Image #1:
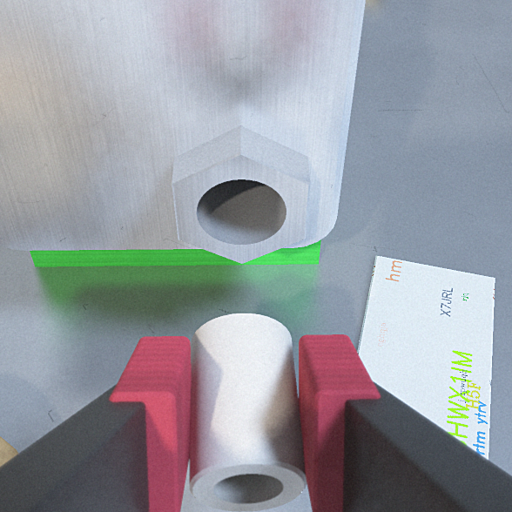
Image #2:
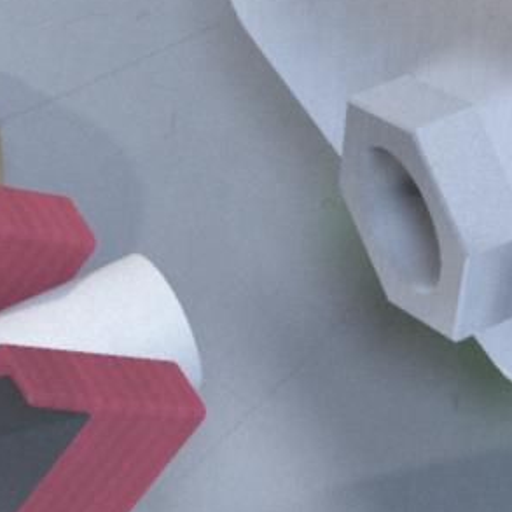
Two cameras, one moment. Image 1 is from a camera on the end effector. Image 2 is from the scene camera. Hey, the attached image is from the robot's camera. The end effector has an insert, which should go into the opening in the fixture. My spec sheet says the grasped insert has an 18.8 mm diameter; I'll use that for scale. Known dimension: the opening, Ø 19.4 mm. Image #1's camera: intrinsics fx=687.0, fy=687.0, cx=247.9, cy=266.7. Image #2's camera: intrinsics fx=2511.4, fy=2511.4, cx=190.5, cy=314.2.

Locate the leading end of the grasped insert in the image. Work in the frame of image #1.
(241, 344)
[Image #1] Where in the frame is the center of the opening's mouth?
(241, 213)
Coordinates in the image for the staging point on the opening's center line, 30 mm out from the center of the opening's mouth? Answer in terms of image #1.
(242, 325)
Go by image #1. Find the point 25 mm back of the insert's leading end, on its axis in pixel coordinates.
(247, 471)
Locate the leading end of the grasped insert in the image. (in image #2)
(162, 325)
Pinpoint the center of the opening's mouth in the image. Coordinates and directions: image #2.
(399, 220)
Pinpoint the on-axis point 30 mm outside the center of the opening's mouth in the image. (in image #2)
(184, 307)
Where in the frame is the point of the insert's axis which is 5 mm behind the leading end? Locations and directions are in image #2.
(126, 341)
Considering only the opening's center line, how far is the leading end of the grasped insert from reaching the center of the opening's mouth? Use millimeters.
32.9 mm
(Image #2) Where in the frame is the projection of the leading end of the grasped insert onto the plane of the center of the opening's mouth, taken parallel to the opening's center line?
(397, 230)
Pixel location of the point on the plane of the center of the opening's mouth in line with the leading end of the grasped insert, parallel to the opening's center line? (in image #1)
(240, 220)
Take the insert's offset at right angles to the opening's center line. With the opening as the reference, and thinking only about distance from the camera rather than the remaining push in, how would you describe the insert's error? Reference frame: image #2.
Further from the camera than the target
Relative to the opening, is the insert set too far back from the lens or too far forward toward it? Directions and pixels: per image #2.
Too far back from the lens, 1.9 mm.
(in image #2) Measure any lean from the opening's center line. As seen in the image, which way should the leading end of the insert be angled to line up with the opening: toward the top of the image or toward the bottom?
bottom
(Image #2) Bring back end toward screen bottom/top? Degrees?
Toward screen top, 2°
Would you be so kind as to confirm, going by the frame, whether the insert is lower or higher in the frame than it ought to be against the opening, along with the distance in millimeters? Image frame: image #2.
Lower, 1.0 mm
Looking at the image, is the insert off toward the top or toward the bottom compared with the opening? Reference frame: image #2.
It's off toward the bottom of the image.
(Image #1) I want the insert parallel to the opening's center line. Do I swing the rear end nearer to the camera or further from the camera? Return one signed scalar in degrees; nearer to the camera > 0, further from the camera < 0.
0
